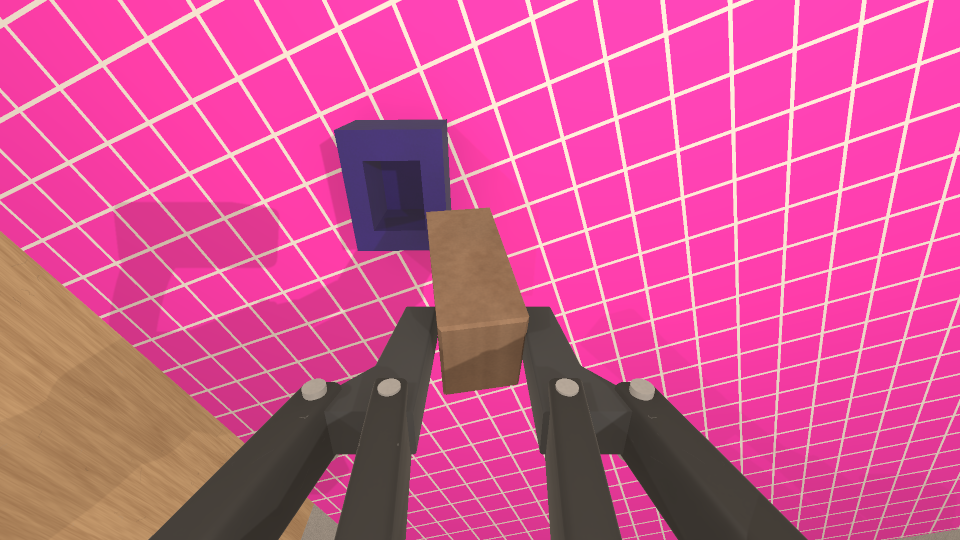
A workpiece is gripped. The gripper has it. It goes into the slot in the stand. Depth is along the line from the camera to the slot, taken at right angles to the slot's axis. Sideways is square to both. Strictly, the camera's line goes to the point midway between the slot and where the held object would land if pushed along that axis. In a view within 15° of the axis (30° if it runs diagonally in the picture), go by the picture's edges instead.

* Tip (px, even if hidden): (458, 242)
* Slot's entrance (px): (395, 197)
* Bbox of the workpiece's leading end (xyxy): [428, 208, 486, 273]
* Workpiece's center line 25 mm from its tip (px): (467, 285)
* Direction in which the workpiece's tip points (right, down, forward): [-0.16, -0.64, 0.75]
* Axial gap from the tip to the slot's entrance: 23.6 mm
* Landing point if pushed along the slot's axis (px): (461, 219)
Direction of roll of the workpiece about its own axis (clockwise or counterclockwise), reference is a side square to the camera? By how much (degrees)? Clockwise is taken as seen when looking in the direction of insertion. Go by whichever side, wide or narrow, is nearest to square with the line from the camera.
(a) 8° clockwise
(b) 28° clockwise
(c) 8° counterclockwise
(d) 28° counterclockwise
a
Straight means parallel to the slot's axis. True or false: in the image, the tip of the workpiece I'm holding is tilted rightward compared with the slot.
False
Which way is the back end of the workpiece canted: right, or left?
It's canted right.
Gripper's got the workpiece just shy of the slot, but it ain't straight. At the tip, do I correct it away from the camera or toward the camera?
Away
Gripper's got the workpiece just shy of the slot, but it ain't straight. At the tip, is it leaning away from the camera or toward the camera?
Toward
